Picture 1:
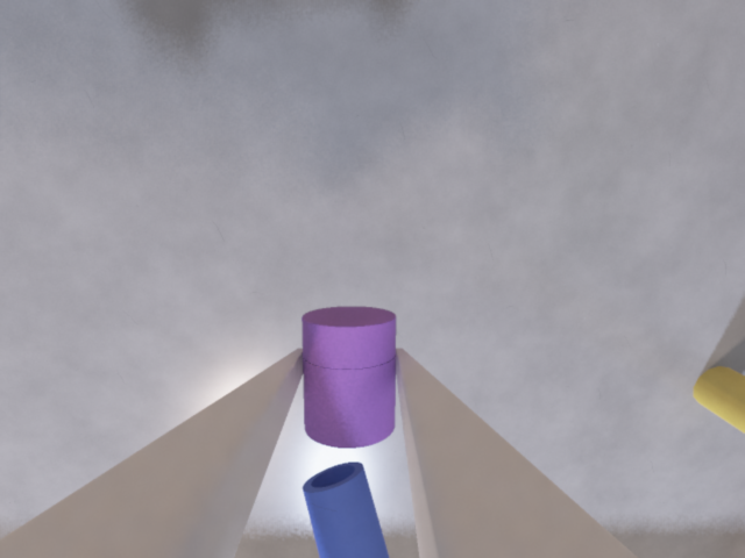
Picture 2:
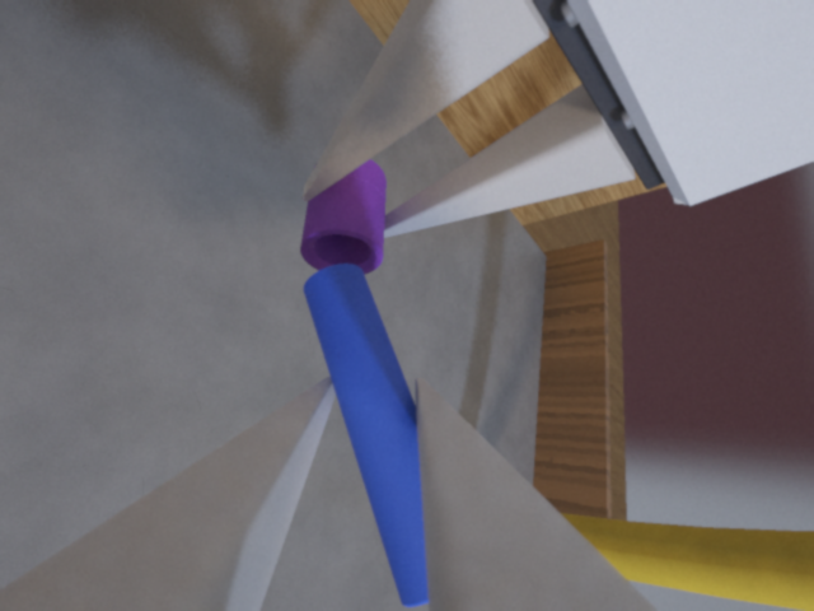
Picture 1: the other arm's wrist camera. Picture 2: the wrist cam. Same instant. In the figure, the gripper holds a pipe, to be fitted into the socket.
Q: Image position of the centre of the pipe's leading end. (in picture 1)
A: [333, 475]

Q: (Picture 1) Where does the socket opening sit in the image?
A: [350, 423]

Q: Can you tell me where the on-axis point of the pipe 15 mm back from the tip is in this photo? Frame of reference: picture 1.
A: [346, 523]

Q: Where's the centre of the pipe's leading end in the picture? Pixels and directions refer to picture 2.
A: [334, 282]

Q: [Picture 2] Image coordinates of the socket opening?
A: [342, 255]

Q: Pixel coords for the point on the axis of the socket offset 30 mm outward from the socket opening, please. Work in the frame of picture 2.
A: [334, 330]

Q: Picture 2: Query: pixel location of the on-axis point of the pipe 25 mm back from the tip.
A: [357, 348]

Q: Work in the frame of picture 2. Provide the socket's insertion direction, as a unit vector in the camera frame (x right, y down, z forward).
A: [0.01, -0.89, 0.46]

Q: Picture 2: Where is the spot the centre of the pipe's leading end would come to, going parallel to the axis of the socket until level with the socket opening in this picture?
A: [338, 243]

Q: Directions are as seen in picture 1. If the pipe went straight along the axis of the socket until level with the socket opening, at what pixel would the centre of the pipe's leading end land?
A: [332, 430]

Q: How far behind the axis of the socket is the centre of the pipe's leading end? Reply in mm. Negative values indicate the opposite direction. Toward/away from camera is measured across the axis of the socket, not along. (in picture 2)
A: -6.8

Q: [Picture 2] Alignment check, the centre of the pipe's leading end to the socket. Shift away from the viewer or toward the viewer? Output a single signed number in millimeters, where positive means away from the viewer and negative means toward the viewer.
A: 6.8

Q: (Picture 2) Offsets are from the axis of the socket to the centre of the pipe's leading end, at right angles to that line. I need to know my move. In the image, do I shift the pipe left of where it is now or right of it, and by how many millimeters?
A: Right of it, 1.8 mm

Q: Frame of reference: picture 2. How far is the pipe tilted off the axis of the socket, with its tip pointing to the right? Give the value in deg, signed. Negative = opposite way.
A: -22

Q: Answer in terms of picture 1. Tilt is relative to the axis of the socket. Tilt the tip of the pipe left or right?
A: Right
